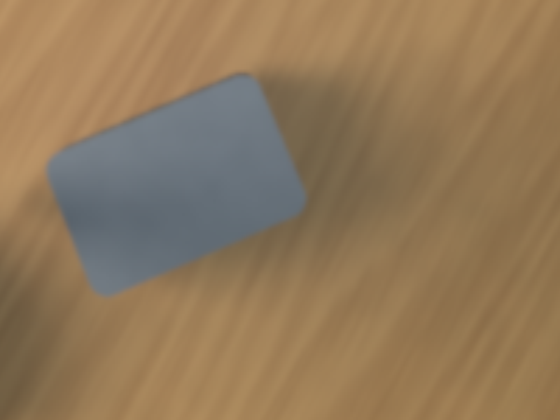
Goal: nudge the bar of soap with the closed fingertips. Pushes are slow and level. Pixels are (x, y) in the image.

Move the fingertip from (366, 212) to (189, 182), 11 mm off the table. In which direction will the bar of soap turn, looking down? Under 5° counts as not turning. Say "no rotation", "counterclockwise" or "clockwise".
no rotation
